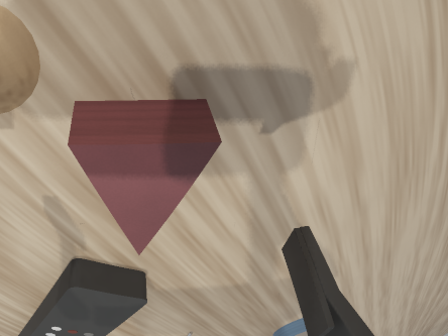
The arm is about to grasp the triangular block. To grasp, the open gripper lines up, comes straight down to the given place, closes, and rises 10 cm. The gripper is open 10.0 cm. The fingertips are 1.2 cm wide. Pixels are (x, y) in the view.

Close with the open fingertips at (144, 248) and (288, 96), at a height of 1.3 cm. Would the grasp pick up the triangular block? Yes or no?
No
